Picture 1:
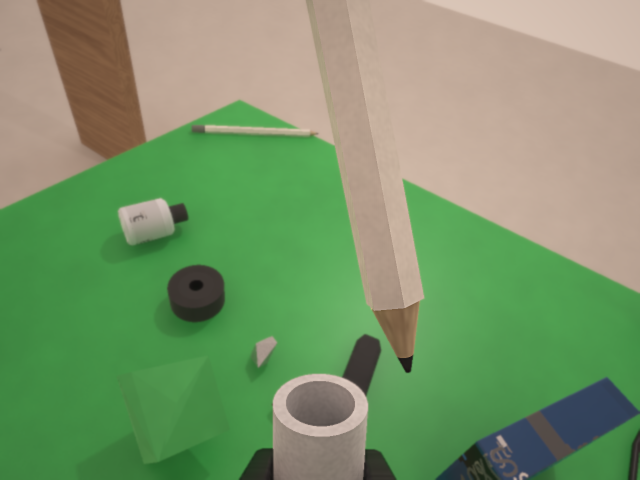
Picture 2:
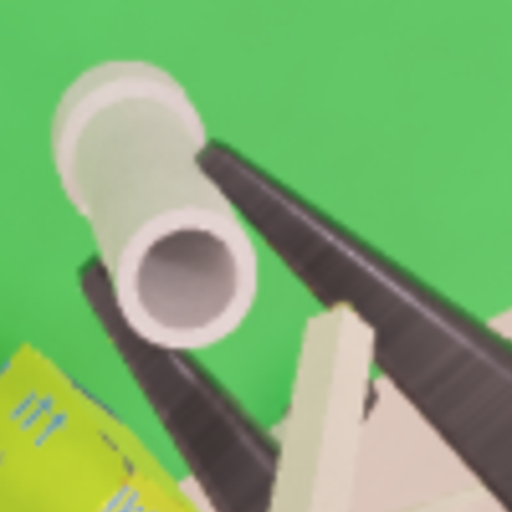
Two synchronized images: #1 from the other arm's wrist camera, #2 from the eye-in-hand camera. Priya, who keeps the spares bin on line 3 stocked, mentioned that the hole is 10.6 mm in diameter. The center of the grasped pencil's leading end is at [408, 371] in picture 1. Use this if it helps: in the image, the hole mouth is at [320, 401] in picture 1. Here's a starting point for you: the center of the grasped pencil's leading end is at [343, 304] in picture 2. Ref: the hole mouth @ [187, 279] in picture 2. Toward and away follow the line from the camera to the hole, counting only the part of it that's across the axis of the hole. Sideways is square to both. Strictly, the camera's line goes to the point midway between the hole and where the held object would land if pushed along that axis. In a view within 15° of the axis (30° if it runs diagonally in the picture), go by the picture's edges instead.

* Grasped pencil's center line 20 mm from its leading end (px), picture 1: [378, 215]
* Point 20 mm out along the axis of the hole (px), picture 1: [324, 280]
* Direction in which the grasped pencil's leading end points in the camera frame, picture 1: [0.20, 0.97, 0.11]
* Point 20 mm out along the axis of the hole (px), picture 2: [221, 357]
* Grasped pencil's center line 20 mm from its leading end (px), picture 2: [328, 393]
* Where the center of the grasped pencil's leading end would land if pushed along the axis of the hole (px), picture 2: [319, 262]
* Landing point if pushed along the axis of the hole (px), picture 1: [400, 445]
